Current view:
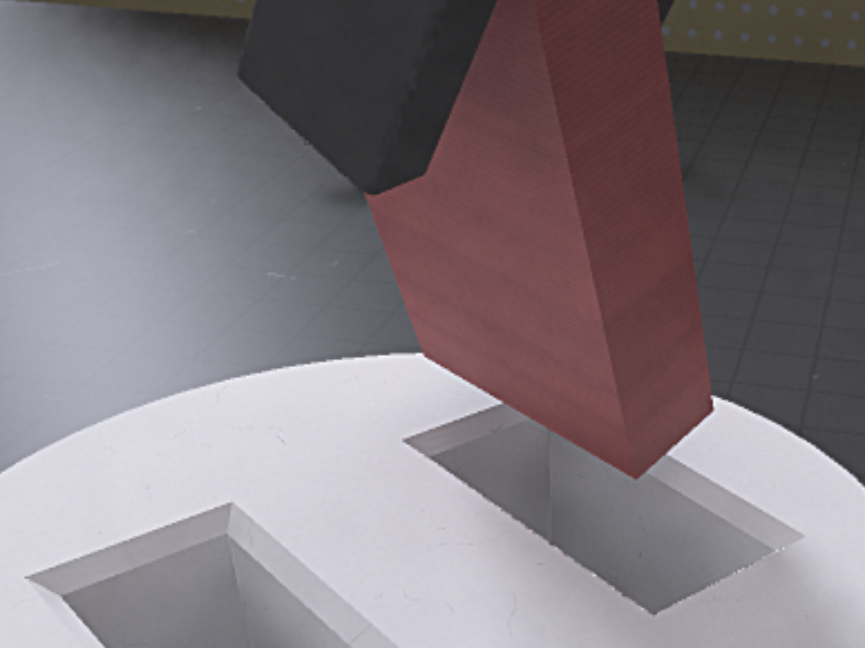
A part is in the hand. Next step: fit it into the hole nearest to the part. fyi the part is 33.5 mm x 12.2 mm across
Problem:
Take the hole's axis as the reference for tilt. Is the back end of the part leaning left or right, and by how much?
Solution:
Left, 9.7°
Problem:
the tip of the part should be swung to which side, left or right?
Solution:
left
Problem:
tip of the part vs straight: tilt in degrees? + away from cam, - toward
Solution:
+14.9°
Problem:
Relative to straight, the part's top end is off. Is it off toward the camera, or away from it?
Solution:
toward
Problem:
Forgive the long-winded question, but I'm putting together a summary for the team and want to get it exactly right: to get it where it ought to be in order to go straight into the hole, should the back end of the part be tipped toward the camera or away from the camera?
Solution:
Away
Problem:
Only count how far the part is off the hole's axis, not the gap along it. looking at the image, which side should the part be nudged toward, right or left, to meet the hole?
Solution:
right
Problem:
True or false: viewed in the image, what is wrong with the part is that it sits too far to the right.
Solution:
False
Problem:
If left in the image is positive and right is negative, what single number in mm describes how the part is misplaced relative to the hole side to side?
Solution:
+3 mm
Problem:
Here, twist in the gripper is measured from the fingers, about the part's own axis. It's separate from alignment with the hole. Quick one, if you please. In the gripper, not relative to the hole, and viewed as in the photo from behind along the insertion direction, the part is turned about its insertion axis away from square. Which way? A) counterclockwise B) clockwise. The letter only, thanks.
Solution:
B
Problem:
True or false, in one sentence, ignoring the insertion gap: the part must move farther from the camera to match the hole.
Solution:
False, it must not move farther from the camera.
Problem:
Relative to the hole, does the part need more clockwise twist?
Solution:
Yes.
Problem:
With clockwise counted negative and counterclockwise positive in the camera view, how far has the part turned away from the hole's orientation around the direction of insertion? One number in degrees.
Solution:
+5.4°
